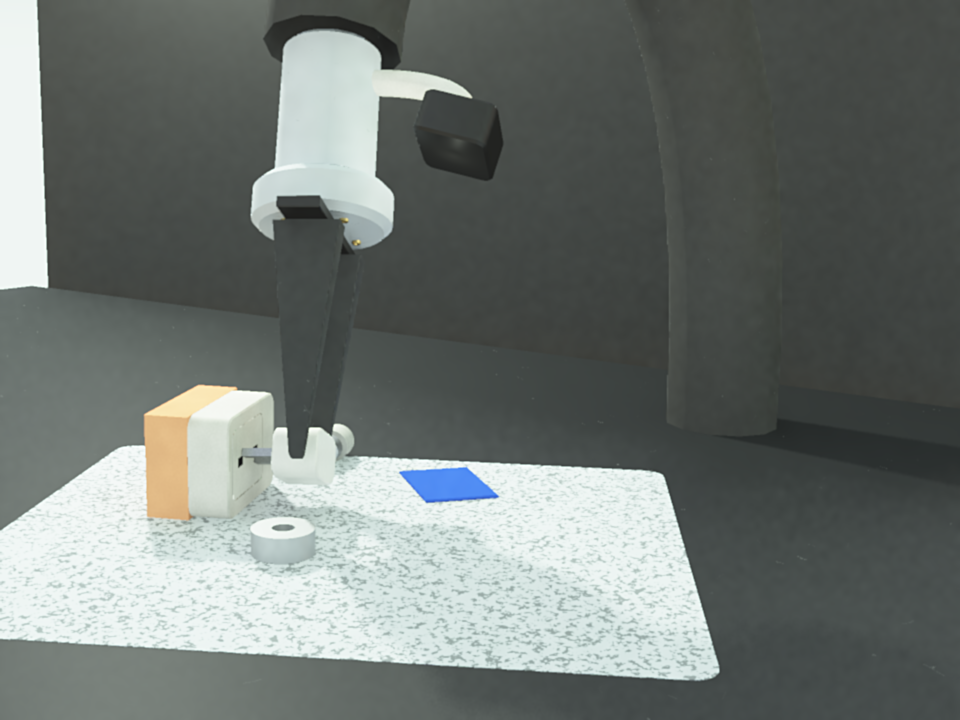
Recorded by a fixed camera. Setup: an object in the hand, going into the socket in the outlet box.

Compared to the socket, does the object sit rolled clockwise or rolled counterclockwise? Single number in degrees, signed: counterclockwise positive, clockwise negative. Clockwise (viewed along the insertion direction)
-24
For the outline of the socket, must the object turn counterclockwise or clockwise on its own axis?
counterclockwise
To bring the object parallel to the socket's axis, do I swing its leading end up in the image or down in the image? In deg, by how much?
up, 3°
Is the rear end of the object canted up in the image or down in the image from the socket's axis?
up
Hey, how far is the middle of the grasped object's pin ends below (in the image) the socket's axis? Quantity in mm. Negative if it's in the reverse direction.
0.2
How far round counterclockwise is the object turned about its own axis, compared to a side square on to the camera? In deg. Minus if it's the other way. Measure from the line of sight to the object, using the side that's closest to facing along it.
-9
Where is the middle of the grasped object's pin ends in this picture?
x=249, y=456
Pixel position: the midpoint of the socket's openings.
x=248, y=455
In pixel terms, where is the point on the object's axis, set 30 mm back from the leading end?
x=307, y=456
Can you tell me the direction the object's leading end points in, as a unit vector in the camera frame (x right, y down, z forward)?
[-1.00, 0.00, 0.09]
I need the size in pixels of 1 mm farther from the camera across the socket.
0.7
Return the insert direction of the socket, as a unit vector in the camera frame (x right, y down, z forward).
[-0.99, -0.06, 0.14]
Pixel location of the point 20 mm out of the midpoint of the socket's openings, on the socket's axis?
x=286, y=458
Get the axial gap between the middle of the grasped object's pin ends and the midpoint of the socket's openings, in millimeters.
0.7 mm
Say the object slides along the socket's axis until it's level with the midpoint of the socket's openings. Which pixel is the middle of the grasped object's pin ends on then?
x=247, y=456
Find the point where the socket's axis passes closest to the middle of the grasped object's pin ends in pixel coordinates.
x=249, y=455
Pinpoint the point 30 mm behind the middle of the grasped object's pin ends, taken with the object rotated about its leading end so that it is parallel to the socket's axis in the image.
x=307, y=460
